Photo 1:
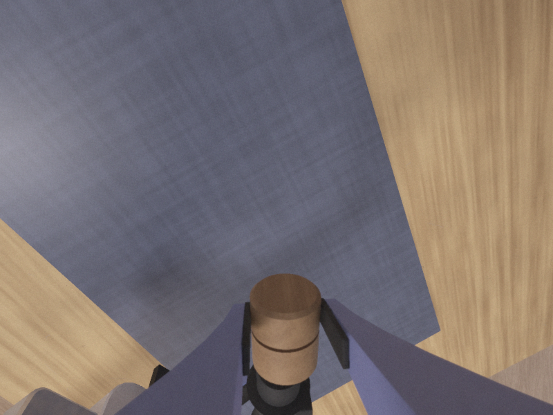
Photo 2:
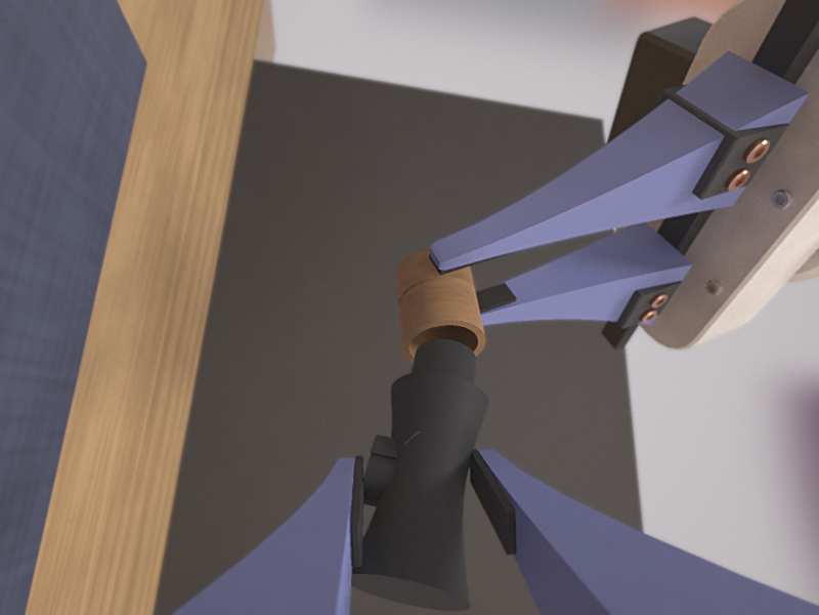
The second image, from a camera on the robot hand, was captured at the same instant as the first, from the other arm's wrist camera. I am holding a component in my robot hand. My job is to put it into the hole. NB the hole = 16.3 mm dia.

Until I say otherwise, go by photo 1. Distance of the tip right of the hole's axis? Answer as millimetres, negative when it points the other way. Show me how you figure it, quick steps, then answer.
Tip at (279, 366), hole at (285, 356)
Gap along the axis ≈ 4.3 mm
Pushed straight in, it lands at (279, 356)
Its miss has a component of 5.5 px left
Scale that way ≈ 3.28 px/mm
Offset = 5.5 / 3.28 = 1.7 mm
Answer: -1.7

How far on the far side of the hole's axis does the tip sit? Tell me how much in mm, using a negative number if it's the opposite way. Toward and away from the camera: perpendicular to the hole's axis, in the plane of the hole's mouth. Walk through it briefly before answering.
Photo 1: tip at (279, 366), hole at (285, 356)
Photo 2: tip at (446, 357), hole at (443, 346)
Let g be the gap along the axis, d the offset away from photo 1's camera, and s the offset to the right in photo 1
s ≈ -1.7 mm
In photo 1 it looks 3.0 mm out along the axis: 0.68 g - 0.74 d - 0.01 s = 3.0
In photo 2 it looks 0.3 mm across the axis (right is positive): -1.0 d - 0.07 s = 0.3
Solving: g = 4.2 mm, d = -0.2 mm
Answer: -0.2

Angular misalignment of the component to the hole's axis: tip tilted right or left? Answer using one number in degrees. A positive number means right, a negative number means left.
2

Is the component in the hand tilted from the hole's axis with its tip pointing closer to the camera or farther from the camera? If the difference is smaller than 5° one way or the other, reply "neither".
Closer
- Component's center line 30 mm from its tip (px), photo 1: (276, 406)
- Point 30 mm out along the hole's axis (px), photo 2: (462, 472)
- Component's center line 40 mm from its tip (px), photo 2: (414, 545)
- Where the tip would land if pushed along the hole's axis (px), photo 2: (444, 341)
